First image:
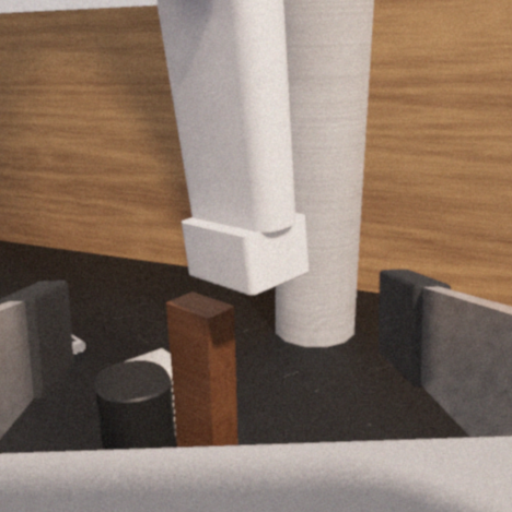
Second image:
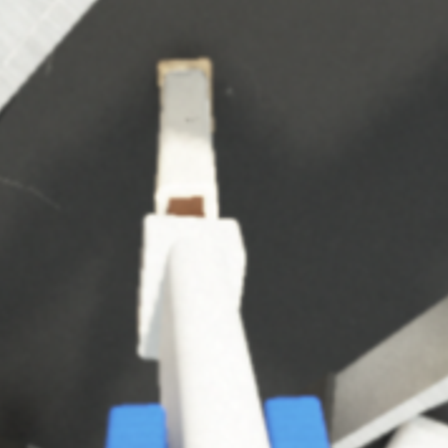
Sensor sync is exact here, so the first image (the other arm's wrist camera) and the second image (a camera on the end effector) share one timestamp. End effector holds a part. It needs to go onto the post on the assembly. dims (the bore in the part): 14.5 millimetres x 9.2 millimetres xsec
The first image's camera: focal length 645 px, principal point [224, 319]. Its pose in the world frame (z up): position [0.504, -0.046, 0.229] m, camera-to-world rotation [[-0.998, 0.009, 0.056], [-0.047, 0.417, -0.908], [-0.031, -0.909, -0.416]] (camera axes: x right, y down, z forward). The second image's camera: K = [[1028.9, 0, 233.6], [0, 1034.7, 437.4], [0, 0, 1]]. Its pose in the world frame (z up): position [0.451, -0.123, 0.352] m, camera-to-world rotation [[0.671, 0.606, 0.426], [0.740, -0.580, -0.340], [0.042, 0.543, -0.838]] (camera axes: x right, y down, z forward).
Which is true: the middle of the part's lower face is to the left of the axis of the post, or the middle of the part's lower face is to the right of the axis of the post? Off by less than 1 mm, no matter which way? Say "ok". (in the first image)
Right
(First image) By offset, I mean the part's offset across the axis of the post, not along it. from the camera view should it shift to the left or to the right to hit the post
to the left
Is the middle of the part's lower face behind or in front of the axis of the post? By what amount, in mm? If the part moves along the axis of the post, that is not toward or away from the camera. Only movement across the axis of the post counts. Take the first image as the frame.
In front, 11.2 mm
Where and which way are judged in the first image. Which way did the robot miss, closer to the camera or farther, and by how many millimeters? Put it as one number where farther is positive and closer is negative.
-11.2 mm
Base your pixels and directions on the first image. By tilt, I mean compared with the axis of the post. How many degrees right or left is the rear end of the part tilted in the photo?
5° left.
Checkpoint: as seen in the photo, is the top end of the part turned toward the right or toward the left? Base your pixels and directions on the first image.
left
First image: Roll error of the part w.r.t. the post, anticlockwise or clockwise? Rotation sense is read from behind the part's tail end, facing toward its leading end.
Clockwise
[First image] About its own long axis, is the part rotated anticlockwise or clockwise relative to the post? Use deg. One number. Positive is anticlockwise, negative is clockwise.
-8
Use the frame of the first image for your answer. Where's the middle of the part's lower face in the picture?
[247, 273]
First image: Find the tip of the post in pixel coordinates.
[199, 304]
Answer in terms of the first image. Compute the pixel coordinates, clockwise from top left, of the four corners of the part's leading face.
[187, 275], [244, 253], [311, 271], [252, 296]
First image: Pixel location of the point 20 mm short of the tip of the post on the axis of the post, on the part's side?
[195, 222]
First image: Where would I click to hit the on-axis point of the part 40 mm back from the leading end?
[225, 73]
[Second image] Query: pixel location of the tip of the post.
[188, 322]
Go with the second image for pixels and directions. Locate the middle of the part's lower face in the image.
[186, 273]
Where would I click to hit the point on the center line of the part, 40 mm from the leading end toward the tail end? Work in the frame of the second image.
[202, 401]
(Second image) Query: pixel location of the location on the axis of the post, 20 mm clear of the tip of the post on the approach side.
[189, 372]
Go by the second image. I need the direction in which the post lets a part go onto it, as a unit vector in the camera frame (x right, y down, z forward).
[-0.04, -0.54, 0.84]
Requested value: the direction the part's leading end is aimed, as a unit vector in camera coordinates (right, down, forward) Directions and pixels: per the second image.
[-0.10, -0.60, 0.79]
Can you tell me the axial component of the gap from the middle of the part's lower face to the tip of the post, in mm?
11.7 mm
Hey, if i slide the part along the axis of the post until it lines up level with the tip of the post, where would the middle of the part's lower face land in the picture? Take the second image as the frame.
[186, 247]
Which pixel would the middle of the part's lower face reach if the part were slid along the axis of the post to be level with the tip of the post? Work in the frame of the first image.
[248, 323]
